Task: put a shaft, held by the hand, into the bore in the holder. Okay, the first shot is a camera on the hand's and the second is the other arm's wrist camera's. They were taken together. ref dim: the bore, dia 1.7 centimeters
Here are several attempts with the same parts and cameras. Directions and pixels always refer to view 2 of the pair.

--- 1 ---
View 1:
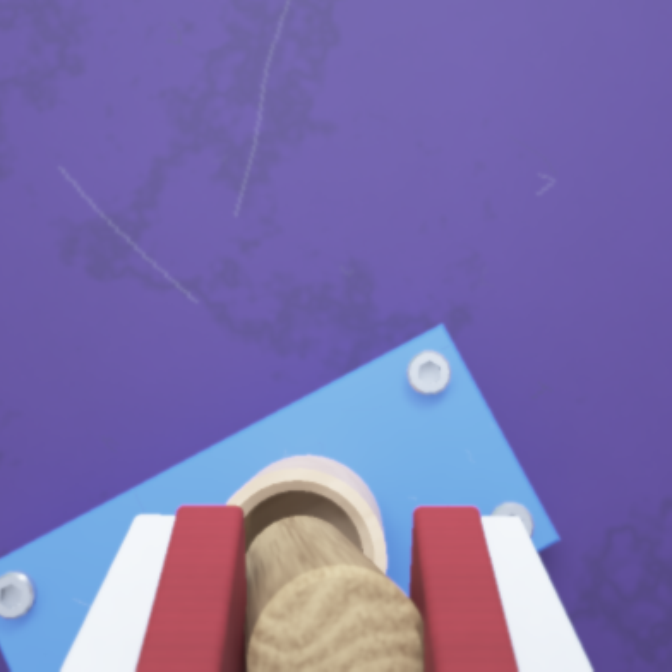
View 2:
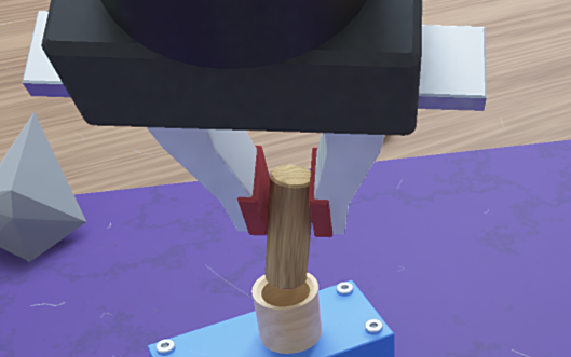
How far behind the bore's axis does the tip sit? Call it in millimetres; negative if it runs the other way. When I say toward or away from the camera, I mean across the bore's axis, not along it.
-1.0
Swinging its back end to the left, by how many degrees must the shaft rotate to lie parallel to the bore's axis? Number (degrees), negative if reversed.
9
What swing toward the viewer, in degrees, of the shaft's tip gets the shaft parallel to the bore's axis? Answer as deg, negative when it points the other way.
-1
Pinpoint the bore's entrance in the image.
[285, 288]
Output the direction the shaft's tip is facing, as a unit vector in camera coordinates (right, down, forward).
[-0.15, 0.78, 0.61]

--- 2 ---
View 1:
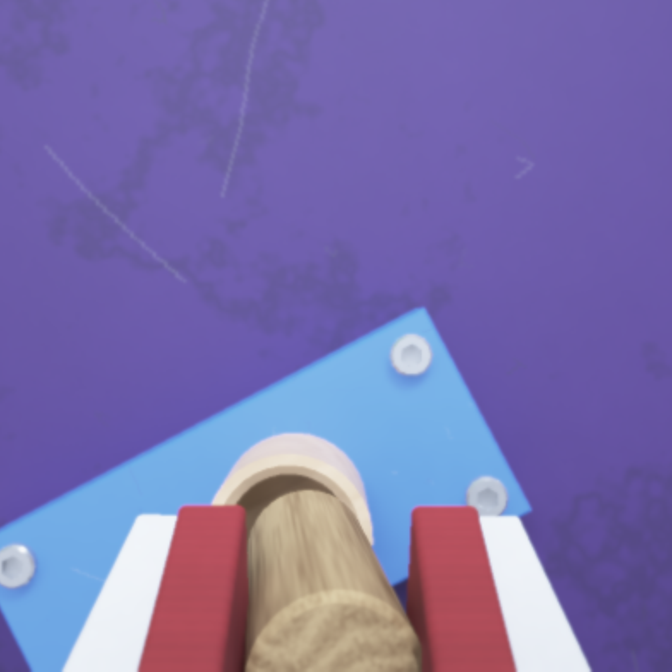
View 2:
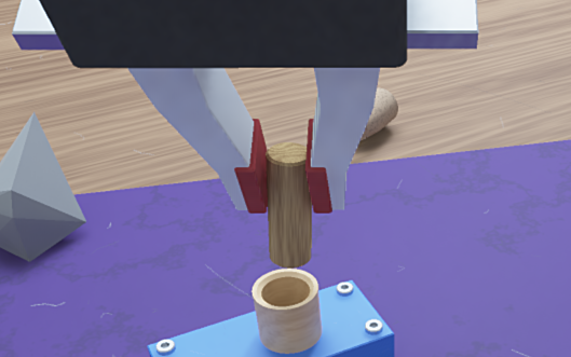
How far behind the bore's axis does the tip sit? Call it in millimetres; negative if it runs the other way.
1.4
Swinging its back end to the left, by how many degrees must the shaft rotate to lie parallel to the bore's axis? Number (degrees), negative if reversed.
5
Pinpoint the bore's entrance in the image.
[285, 288]
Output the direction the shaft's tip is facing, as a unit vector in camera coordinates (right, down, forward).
[-0.08, 0.76, 0.65]

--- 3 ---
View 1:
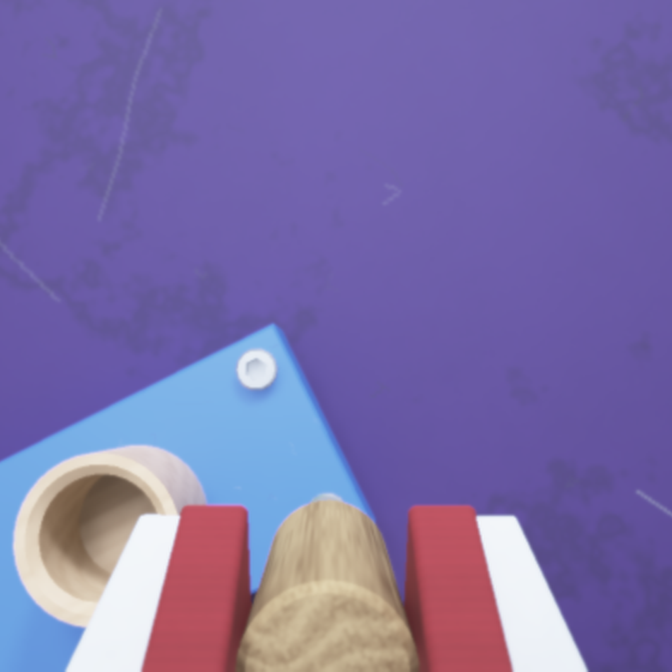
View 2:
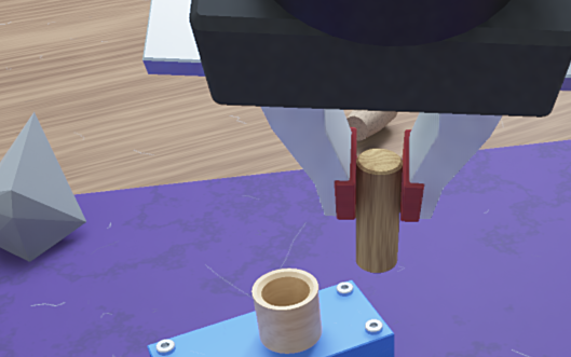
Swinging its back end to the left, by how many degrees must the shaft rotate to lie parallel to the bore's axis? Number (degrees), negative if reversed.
3
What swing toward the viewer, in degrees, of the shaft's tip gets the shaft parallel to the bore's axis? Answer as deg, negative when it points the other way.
3
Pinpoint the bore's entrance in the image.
[285, 288]
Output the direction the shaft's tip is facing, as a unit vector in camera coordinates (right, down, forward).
[-0.05, 0.73, 0.68]
